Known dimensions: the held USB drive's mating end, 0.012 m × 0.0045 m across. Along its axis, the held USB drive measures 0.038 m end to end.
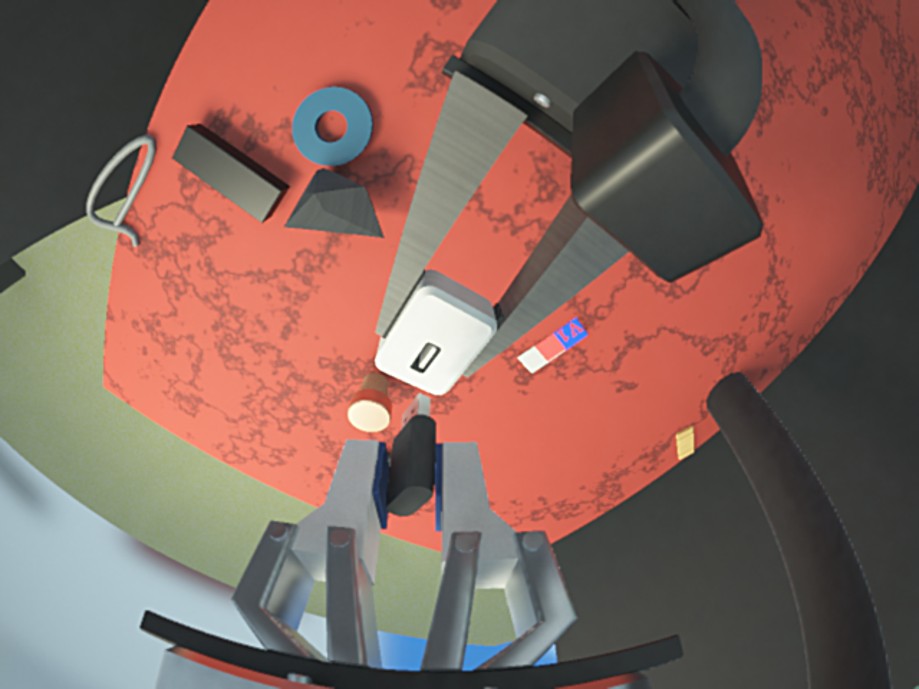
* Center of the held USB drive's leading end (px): (416, 406)
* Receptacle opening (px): (425, 358)
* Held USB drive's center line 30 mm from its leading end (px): (410, 479)
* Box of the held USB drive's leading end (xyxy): [402, 392, 430, 419]
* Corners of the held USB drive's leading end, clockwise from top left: (419, 392), (430, 397), (413, 419), (402, 414)
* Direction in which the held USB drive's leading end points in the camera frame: [0.01, -0.57, 0.82]
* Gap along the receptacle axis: 15.6 mm
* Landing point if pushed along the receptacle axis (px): (418, 376)
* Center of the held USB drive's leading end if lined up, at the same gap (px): (423, 387)
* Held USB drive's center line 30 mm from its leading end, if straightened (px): (410, 479)
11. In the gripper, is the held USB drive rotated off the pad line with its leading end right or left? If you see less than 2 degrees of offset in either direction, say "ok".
ok
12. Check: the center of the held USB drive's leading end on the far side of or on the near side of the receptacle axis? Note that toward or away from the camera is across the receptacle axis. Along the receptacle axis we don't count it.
Far side
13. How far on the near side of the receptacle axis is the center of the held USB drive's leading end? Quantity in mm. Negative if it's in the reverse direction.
-8.6
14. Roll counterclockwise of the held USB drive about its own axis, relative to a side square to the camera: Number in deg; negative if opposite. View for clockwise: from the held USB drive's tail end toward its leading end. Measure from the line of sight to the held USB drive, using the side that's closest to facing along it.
-26
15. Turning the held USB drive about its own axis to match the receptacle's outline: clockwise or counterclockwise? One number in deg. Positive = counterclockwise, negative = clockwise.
0
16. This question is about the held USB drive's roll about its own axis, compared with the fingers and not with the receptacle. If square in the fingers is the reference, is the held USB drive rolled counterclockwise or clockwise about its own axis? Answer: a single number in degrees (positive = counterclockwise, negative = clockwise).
-31
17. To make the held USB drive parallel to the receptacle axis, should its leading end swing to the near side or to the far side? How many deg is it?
0 degrees
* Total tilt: 0 degrees
